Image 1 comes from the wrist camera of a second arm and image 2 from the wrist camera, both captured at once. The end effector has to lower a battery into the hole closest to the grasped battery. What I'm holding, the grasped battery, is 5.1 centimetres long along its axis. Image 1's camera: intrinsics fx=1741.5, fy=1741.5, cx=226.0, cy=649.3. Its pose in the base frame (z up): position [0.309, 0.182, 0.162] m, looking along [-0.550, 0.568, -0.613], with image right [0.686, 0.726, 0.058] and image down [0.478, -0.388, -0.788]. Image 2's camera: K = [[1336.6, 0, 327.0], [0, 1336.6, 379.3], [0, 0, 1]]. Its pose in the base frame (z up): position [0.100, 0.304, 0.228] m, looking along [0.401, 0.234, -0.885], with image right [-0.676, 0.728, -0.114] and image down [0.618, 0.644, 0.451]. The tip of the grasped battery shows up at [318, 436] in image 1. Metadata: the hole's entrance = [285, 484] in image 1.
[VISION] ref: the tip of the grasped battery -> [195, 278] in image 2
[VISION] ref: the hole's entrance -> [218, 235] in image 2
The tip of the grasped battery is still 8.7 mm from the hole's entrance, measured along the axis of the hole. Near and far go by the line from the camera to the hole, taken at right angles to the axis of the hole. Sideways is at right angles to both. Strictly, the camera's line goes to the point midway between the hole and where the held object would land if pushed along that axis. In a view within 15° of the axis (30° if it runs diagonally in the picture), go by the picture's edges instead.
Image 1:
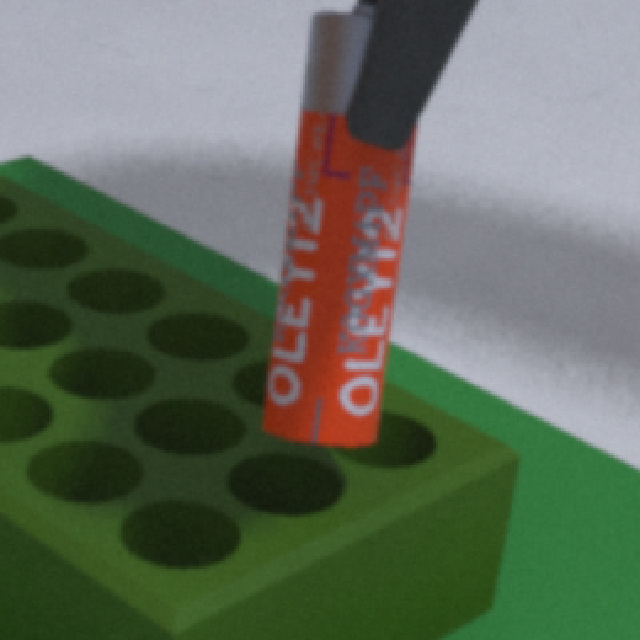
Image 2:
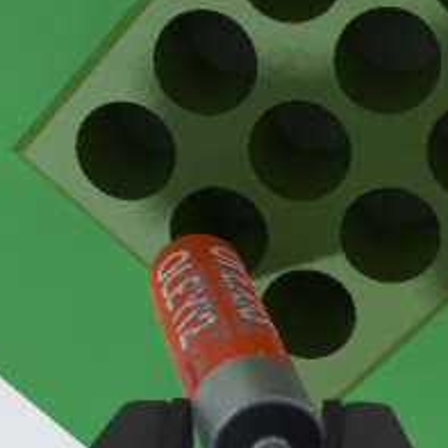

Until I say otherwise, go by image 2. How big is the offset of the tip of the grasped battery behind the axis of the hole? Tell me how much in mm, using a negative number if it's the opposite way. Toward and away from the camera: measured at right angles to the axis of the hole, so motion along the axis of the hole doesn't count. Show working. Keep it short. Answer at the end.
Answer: Image 2: tip at [195, 278], hole at [218, 235]
Image 1: tip at [318, 436], hole at [285, 484]
Let g be the gap along the axis, d the offset away from image 2's camera, and s the offset to the right in image 2
s ≈ 0.0 mm
In image 2 it looks 7.2 mm out along the axis: 0.4 g + 0.92 d = 7.2
In image 1 it looks 6.3 mm out along the axis: 0.85 g - 0.24 d + 0.47 s = 6.3
Solving: g = 8.6 mm, d = 4.1 mm
Final answer: 4.1
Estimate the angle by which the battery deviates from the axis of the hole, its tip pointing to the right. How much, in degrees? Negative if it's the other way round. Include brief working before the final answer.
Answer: Tip at [195, 278]
30 mm back along its center line: [235, 372]
If it were straight, that would be at [148, 368]
The difference has a component of 78.8 px to the right
At about 7.84 px/mm, that's 78.8 / 7.84 = 10.1 mm
Its back end leans asin(10.1 / 30) = 20° that way, so its tip points to the left
Final answer: -20
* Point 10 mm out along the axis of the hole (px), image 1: [291, 417]
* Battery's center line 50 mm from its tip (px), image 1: [371, 18]
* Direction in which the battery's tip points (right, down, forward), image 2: [-0.25, -0.47, 0.85]
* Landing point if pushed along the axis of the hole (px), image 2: [207, 256]
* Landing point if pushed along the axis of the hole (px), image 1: [312, 494]
